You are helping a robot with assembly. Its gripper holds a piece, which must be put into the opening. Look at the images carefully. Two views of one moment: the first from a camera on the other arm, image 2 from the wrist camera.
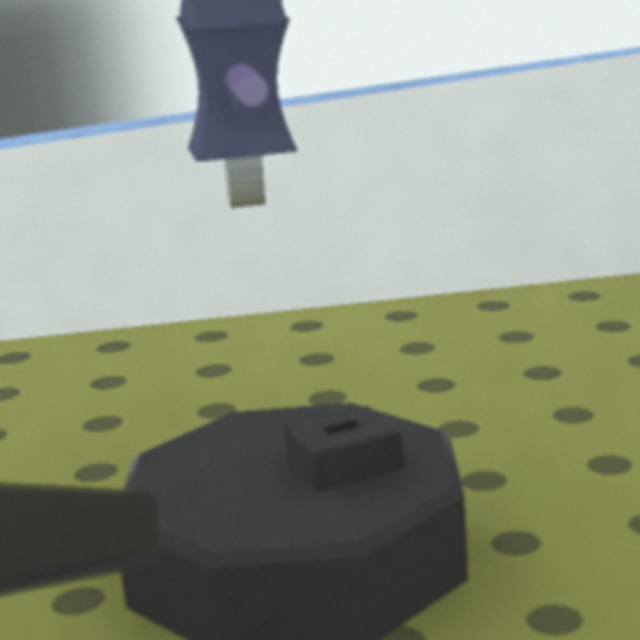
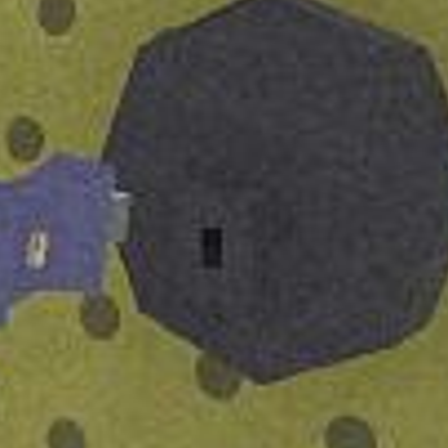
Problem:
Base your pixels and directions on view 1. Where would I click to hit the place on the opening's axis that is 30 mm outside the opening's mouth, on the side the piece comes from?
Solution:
(327, 248)
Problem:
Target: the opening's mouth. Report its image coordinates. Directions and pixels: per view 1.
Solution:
(341, 427)
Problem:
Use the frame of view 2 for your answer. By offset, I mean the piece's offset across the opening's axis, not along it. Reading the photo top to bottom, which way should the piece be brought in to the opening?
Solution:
Toward the bottom
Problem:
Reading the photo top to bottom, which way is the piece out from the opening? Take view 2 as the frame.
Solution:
Toward the top
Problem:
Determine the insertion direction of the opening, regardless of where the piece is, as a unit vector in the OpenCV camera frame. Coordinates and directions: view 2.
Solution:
[0.53, 0.00, 0.85]
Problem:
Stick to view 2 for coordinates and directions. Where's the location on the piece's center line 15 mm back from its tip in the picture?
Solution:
(41, 231)
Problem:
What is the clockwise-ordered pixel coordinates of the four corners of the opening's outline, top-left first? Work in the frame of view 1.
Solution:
(320, 427), (354, 419), (362, 426), (329, 435)
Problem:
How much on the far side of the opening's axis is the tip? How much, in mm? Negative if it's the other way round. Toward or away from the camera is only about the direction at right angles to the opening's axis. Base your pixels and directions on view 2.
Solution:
-9.1
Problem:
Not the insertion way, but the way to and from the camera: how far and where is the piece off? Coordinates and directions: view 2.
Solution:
9.1 mm too close to the camera
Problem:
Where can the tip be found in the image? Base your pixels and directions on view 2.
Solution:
(118, 214)
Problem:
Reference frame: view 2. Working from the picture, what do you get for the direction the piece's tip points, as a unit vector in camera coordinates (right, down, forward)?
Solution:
[0.59, -0.01, 0.81]
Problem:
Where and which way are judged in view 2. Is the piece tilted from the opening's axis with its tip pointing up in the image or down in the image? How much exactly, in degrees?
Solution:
1° down
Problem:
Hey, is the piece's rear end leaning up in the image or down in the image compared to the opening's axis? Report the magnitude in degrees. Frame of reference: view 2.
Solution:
1° up
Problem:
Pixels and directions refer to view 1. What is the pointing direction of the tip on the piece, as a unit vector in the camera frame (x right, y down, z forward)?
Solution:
[0.02, 0.90, 0.43]
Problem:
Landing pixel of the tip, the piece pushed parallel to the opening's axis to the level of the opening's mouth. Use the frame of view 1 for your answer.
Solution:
(269, 428)
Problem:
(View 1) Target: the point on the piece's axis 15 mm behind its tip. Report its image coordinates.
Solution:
(239, 106)
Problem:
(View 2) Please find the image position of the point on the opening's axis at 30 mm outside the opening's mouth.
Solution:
(105, 283)
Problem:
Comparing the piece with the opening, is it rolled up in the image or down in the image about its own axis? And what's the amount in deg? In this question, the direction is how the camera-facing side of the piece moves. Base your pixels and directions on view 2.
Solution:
9° down
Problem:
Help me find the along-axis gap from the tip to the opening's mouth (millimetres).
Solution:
37.2
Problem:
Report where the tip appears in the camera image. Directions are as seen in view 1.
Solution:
(246, 204)
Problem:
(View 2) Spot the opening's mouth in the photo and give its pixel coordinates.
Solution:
(211, 248)
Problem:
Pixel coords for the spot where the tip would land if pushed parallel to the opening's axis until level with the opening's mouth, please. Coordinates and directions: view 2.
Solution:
(250, 182)
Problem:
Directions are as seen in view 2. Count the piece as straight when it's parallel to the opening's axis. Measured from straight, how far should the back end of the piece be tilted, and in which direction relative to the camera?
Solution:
4°, toward the camera
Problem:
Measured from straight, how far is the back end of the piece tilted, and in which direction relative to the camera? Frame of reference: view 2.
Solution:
4°, away from the camera
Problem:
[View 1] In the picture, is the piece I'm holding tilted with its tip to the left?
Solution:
Yes
